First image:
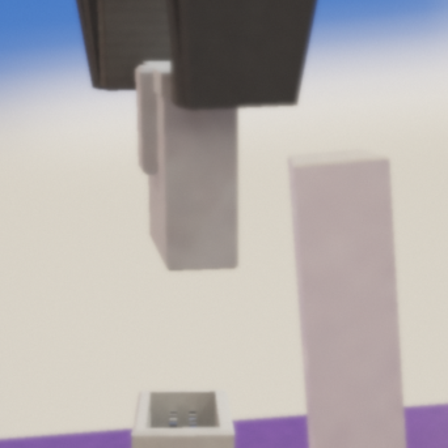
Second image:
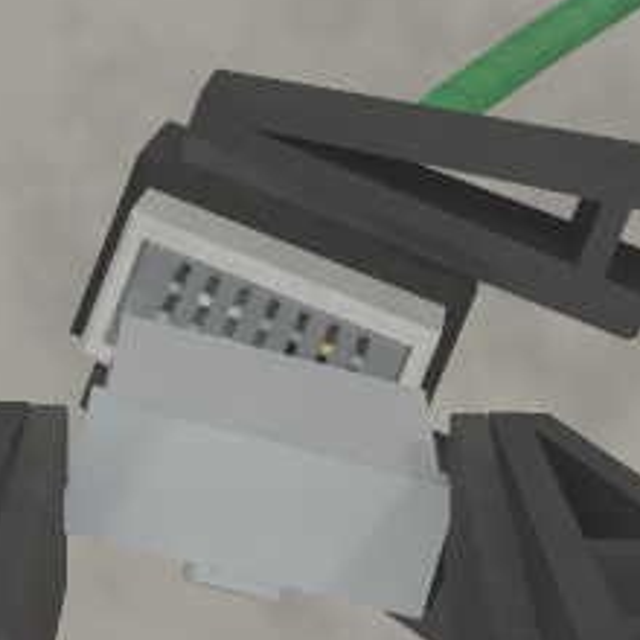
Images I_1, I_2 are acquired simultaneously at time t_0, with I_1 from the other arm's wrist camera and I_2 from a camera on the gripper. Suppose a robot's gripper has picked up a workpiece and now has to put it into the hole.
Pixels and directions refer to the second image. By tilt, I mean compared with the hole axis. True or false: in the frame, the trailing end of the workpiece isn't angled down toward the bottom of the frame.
False

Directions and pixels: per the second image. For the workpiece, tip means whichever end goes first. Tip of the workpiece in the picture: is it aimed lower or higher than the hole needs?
higher

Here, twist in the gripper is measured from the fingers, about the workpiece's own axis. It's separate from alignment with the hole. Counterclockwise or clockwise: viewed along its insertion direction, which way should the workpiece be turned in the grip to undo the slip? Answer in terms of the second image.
It should be turned counterclockwise in the grip.

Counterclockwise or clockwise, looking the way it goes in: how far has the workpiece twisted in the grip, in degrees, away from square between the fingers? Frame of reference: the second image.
clockwise, 13 degrees

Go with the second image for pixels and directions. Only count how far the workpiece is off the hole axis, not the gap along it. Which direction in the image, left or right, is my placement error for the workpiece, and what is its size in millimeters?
Right, 1.8 mm

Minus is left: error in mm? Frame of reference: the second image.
1.8 mm

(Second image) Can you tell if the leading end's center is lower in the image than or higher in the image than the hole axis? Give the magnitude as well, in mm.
0.3 mm higher

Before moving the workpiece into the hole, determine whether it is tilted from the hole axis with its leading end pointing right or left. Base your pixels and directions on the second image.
Left

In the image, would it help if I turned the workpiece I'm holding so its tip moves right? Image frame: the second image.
Yes

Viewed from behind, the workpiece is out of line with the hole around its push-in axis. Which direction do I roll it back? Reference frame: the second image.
Clockwise

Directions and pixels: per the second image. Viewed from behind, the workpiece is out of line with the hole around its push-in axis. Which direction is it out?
Counterclockwise
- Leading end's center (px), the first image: [191, 252]
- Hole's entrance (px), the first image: [182, 408]
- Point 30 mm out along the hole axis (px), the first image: [180, 100]
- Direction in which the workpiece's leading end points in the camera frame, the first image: [0.01, 0.94, 0.33]
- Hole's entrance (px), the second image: [257, 345]
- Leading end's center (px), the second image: [259, 405]
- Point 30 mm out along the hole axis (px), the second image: [195, 481]
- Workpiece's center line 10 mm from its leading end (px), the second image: [258, 462]
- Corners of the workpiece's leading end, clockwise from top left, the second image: [123, 311], [424, 388], [393, 497], [94, 422]
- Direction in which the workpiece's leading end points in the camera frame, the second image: [-0.02, -0.23, 0.97]
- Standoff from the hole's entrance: 15.7 mm
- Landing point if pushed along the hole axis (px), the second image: [286, 340]
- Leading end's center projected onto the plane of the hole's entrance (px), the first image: [192, 411]

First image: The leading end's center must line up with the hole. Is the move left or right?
Left

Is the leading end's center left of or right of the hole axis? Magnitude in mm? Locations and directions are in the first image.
0.9 mm right

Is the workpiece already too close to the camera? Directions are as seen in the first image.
Yes
